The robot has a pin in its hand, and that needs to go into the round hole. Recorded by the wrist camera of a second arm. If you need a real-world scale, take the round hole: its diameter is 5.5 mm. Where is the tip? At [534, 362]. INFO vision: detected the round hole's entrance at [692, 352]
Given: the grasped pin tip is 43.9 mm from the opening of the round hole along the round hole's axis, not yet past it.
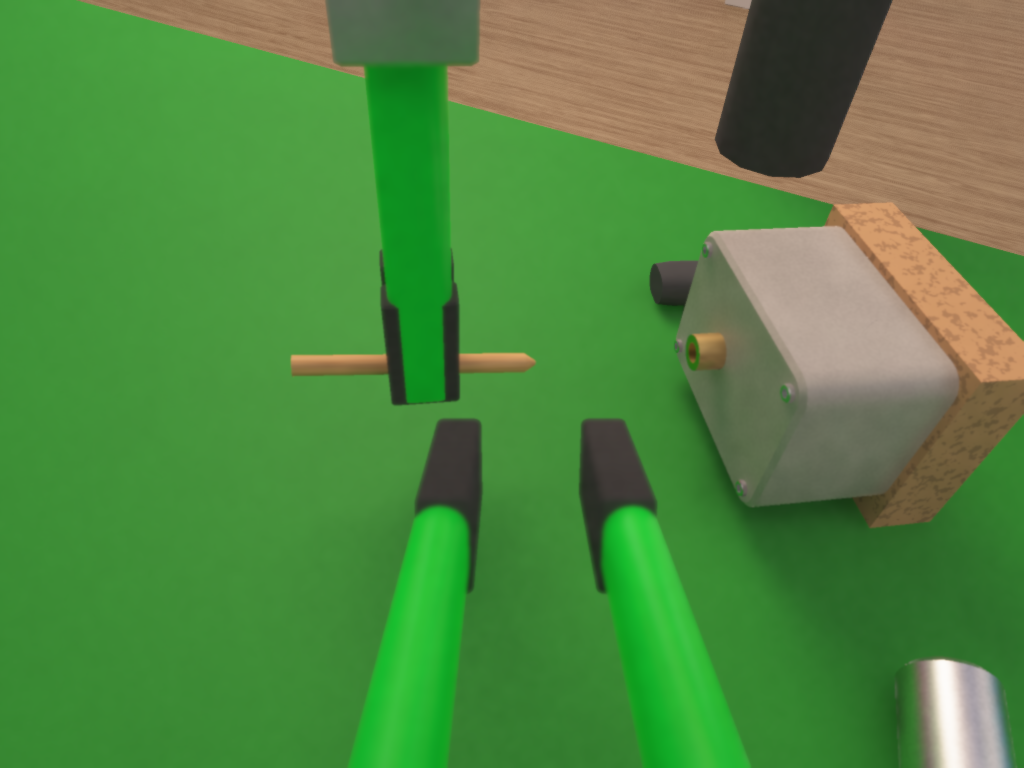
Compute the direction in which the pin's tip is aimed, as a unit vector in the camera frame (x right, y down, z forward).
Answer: [0.97, -0.02, 0.24]
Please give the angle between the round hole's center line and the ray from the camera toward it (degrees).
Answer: 68°
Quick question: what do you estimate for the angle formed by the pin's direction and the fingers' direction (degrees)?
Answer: 84°
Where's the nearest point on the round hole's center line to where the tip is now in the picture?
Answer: [534, 362]
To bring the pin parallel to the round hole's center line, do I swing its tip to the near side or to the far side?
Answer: near side
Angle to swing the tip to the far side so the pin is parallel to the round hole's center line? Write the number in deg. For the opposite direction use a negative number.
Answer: -6
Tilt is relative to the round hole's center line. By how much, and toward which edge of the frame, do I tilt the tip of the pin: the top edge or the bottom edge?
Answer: 3° toward the top edge
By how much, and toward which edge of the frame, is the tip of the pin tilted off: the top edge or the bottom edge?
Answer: 3° toward the bottom edge
